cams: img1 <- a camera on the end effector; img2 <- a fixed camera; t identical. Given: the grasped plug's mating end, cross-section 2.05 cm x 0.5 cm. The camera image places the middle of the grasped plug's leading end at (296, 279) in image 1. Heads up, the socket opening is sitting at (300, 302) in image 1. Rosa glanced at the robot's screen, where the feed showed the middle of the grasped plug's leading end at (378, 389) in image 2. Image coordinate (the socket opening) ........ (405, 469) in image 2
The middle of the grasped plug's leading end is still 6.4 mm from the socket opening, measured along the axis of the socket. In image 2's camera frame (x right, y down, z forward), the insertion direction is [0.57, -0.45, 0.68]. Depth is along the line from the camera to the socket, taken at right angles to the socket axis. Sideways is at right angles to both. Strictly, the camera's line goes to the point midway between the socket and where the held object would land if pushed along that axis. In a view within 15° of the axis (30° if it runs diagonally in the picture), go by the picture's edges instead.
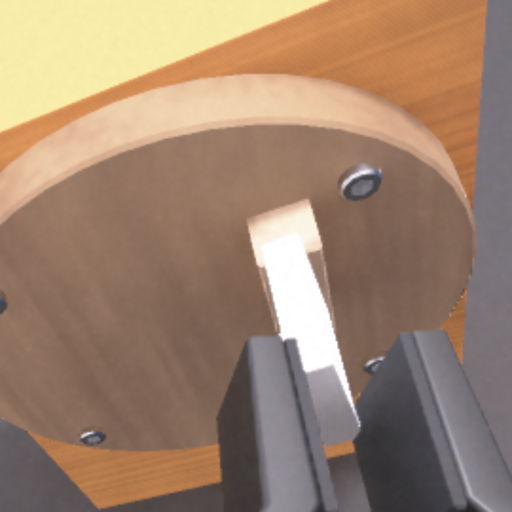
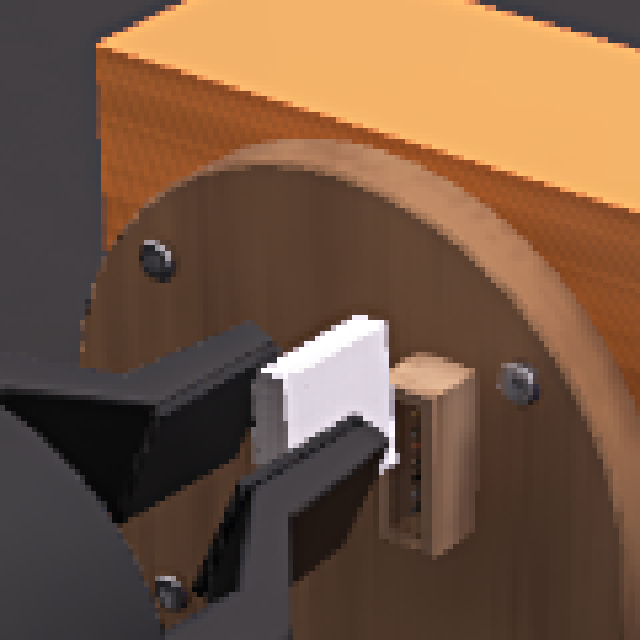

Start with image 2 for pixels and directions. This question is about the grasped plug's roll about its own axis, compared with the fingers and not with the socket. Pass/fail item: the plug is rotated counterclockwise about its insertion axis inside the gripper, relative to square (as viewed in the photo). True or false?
True

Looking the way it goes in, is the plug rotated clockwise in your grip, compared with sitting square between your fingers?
No
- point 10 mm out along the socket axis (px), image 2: (362, 497)
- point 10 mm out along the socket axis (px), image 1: (312, 351)
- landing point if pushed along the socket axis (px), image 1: (287, 247)

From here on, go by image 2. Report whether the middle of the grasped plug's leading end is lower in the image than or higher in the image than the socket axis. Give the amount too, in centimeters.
higher, 1.1 cm

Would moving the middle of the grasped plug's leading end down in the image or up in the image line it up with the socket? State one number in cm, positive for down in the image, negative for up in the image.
1.1
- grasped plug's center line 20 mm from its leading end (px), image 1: (324, 391)
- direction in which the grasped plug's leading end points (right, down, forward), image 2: [0.58, -0.44, 0.69]

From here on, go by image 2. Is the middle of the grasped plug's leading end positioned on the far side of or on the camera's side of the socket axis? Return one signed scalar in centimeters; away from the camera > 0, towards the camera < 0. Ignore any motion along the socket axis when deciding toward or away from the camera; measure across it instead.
-1.0

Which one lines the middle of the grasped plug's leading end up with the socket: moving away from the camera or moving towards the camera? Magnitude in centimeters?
away, 1.0 cm

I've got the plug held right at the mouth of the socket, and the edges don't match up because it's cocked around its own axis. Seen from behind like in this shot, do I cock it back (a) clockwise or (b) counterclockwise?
a

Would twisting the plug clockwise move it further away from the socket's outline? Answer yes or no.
No
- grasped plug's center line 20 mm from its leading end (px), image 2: (287, 442)
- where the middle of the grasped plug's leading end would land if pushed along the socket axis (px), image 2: (405, 371)
